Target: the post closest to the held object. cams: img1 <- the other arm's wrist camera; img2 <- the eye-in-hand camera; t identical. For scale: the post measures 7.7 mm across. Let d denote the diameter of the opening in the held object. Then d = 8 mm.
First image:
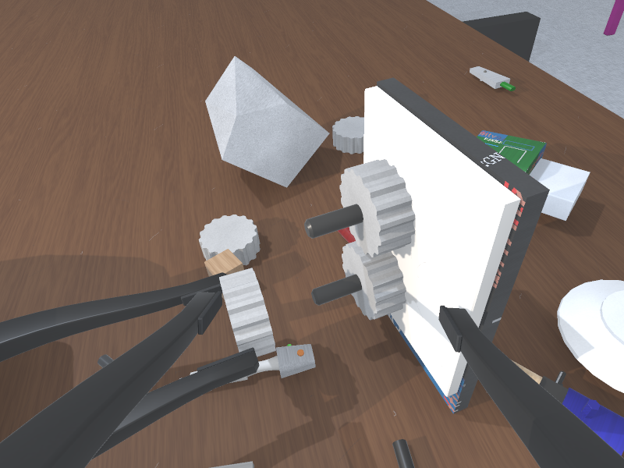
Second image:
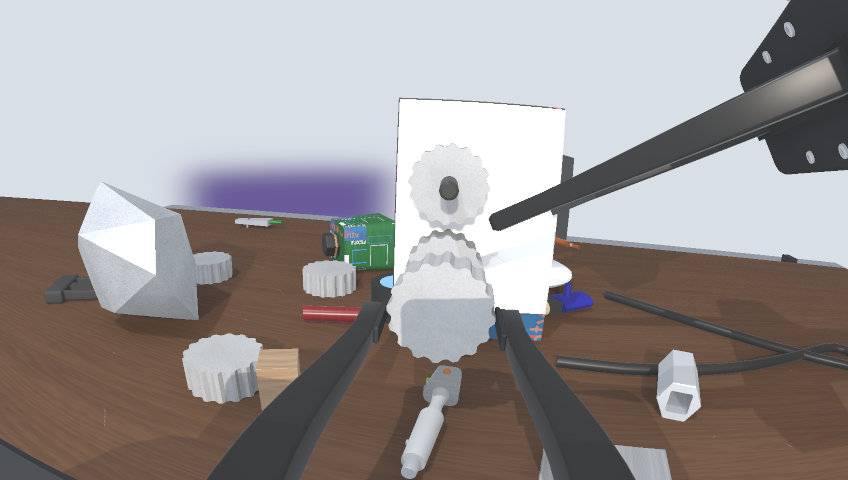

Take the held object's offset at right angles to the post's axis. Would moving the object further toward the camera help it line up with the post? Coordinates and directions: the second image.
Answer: No

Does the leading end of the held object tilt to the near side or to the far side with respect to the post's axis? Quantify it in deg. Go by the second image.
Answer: 1° to the far side

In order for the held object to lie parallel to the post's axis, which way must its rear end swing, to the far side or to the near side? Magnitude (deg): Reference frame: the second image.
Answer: 1° to the far side

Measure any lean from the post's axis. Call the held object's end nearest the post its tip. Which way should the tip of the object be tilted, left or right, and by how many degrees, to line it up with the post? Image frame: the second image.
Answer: Left, 2 degrees

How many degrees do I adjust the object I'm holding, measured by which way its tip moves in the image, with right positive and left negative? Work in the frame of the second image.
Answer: -2°
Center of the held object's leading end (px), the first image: (263, 308)
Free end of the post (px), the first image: (313, 298)
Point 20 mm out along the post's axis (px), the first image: (270, 313)
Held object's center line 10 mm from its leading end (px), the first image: (240, 316)
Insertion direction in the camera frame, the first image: [0.93, -0.30, 0.23]
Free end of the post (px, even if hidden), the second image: (443, 290)
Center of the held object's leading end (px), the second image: (443, 299)
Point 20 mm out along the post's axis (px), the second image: (442, 309)
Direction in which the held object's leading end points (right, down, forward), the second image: [0.10, -0.22, 0.97]
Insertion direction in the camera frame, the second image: [0.06, -0.24, 0.97]
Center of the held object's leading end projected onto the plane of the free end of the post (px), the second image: (444, 279)
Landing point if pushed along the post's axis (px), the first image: (313, 291)

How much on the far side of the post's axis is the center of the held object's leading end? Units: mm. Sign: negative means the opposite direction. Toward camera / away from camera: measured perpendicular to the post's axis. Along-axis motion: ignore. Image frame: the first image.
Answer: -3.8

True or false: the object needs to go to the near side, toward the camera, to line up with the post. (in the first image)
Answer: False
